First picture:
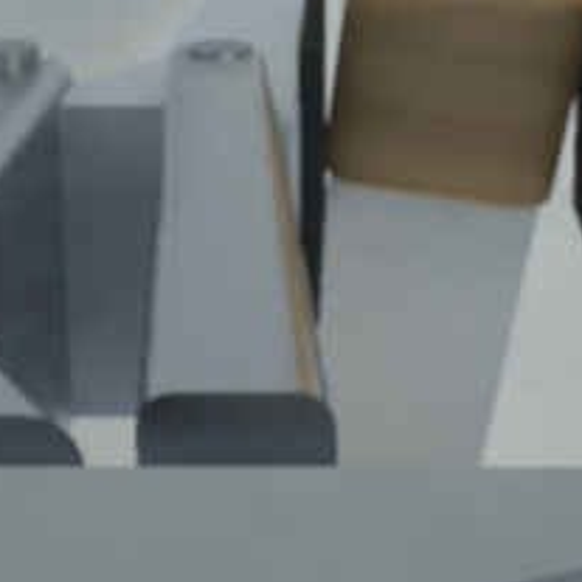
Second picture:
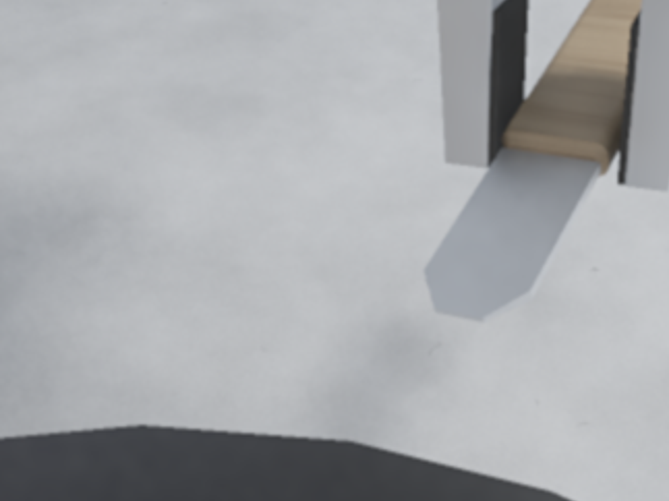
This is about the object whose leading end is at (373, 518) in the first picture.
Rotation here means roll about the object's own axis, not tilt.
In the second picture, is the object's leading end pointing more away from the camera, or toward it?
Toward

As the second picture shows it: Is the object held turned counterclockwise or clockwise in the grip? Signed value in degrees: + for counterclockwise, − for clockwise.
4.1
